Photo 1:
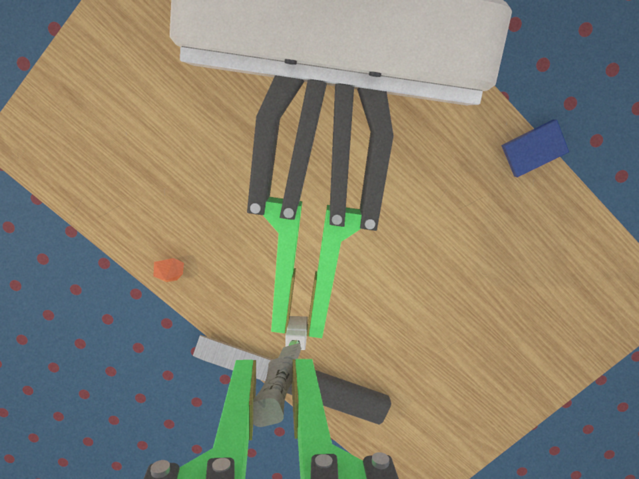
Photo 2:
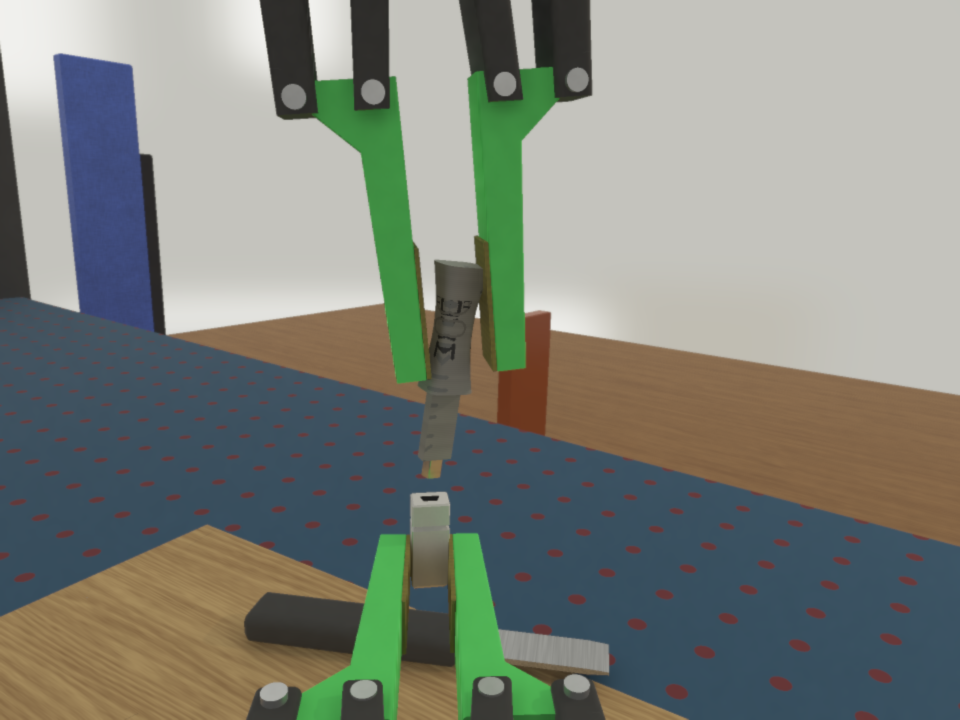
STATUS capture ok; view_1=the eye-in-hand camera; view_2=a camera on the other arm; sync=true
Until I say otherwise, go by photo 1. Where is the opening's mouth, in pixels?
(295, 342)

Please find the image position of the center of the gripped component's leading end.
(294, 342)

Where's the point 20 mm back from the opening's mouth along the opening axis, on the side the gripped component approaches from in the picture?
(292, 364)

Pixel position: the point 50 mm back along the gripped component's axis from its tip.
(266, 409)

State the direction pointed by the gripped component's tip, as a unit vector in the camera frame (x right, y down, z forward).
[0.13, -0.23, 0.96]

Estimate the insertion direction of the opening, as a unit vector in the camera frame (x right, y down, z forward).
[0.01, -0.23, 0.97]

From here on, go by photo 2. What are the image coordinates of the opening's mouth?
(430, 498)

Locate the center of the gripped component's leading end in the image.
(431, 475)

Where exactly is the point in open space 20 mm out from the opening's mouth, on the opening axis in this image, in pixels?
(431, 423)

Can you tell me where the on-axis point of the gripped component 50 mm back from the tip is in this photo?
(460, 272)

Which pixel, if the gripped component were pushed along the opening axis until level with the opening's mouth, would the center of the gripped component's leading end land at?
(431, 505)

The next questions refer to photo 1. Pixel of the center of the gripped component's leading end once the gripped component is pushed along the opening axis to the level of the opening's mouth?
(295, 335)

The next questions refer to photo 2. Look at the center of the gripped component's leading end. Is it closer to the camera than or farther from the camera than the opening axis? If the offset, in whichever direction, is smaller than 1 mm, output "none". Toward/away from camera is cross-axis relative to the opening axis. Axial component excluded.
closer

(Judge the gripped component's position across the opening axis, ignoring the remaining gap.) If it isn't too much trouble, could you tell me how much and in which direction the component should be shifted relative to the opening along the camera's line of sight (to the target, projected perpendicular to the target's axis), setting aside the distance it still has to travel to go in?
3.9 mm away from the camera

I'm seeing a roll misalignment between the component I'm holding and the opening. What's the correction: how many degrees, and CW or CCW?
21.7° CW

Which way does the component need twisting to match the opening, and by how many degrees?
Clockwise, 21.7°

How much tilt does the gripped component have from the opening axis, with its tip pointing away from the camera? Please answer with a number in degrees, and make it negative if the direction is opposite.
-1.0

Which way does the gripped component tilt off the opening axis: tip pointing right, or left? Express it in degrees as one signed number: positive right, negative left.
-6.8

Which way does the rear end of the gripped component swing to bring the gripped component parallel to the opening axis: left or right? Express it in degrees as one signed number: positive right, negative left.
-6.8

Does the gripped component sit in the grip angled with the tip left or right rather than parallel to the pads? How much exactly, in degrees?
left, 13.0°

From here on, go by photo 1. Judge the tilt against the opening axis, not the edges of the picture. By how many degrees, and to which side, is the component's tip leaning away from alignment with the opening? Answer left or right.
6.8 degrees, right

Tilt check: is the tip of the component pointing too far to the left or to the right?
right
